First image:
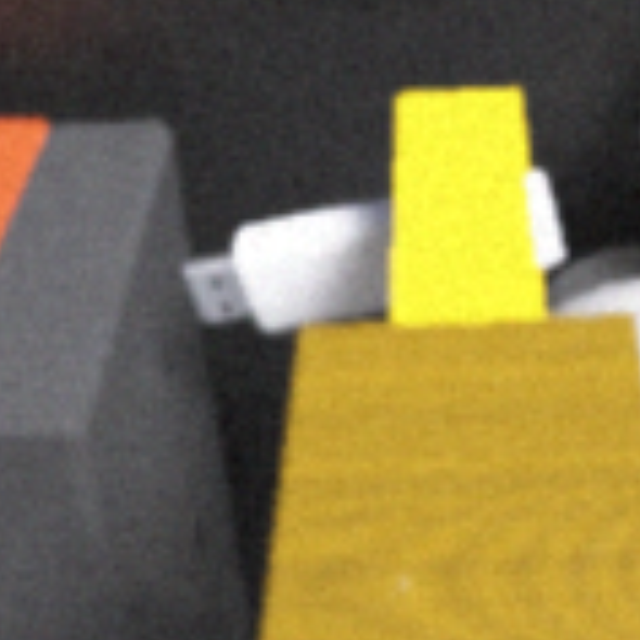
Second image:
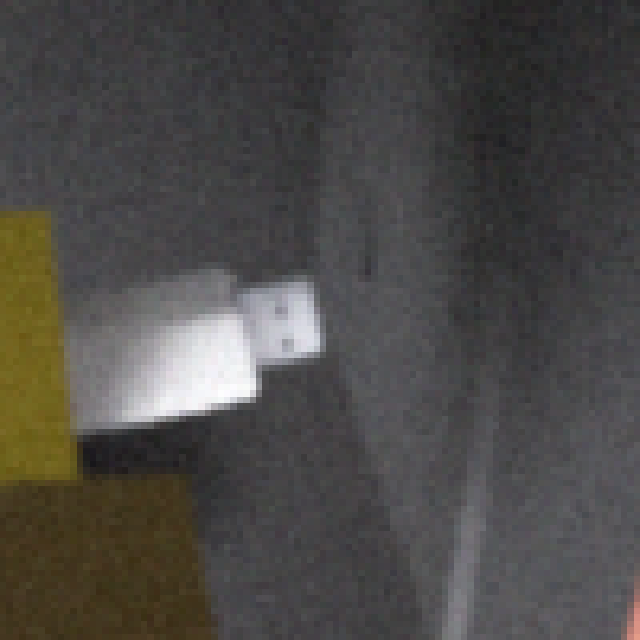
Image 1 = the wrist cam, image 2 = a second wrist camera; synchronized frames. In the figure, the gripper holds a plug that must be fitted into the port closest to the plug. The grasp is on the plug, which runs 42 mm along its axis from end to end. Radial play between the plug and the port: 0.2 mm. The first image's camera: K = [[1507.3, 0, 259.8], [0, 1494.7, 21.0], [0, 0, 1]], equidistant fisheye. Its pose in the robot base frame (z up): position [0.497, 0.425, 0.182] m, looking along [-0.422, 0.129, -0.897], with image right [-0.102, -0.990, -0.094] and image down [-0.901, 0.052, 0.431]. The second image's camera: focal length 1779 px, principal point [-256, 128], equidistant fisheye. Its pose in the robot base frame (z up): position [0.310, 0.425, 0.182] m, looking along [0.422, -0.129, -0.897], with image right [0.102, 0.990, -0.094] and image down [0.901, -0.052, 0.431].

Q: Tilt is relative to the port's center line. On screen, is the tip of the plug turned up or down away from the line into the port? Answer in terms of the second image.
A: up
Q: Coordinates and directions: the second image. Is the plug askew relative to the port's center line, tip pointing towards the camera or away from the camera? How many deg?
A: 6 degrees towards
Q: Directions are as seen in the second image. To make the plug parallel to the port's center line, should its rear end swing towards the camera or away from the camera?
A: Towards
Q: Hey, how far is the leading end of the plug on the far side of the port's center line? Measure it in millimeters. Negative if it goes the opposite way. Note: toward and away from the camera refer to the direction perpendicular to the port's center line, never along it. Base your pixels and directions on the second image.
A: +6
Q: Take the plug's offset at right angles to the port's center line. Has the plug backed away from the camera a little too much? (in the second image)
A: Yes
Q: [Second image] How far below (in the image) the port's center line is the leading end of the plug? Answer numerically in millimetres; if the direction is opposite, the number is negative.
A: +6
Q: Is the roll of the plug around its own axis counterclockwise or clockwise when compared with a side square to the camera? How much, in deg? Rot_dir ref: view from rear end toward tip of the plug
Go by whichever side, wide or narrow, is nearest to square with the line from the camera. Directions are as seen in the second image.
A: Unclear from this view: somewhere between 44 degrees clockwise and 10 degrees clockwise. A closer look or another angle would help.
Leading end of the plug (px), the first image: [195, 294]
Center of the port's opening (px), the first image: [167, 363]
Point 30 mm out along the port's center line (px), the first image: [423, 357]
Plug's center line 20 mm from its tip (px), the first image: [362, 259]
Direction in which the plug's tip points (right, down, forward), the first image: [-0.95, 0.24, 0.21]
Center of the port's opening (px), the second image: [370, 237]
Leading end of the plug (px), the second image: [316, 311]
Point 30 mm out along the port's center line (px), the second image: [39, 255]
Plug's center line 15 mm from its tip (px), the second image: [160, 349]
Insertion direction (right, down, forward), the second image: [0.99, -0.05, -0.13]
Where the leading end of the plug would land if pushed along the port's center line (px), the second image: [359, 308]
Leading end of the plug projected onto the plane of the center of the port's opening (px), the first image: [159, 294]
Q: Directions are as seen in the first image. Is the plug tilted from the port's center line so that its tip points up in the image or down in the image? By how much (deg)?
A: 10 degrees down
